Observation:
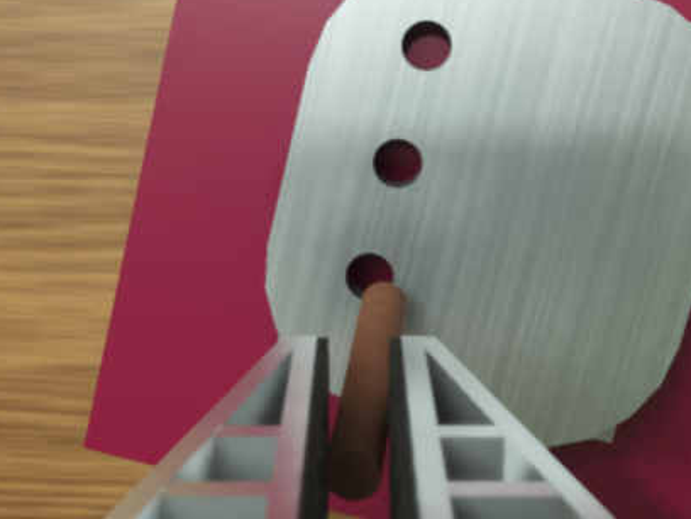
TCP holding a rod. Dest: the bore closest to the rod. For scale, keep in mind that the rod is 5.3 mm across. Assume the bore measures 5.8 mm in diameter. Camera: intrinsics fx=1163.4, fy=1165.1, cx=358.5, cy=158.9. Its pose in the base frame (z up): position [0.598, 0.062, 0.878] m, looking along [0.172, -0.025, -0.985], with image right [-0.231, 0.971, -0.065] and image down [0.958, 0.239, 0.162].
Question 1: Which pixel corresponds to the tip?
(384, 302)

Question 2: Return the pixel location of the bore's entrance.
(369, 276)

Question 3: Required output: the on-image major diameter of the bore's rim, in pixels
49 px

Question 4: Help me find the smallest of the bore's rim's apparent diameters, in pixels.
47 px

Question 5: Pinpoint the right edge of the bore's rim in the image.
(393, 281)

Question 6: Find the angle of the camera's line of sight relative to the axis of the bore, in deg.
15°

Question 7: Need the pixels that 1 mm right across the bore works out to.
8.5

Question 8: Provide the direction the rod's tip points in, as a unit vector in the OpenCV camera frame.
[0.11, -0.35, 0.93]

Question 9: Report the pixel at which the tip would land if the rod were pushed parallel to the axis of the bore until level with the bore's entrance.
(385, 298)

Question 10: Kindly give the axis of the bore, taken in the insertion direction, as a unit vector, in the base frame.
[0.00, 0.00, -1.00]

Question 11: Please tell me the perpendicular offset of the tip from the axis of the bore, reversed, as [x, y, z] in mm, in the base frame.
[-2.1, -2.4, 0.0]

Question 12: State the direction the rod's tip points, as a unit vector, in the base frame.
[-0.20, 0.00, -0.98]

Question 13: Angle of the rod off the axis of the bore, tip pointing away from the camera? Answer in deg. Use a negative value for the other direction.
-11

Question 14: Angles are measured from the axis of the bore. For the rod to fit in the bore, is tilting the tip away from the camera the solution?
Yes

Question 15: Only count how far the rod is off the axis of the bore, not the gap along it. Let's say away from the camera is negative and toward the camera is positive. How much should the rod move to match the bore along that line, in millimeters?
+2.3 mm

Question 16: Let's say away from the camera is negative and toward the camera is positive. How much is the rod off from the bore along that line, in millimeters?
-2.3 mm

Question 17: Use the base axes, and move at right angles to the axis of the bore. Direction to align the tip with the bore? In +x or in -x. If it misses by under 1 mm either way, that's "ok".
-x

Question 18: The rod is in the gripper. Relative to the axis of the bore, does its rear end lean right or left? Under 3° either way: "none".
none

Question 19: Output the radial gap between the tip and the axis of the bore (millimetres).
3.2 mm
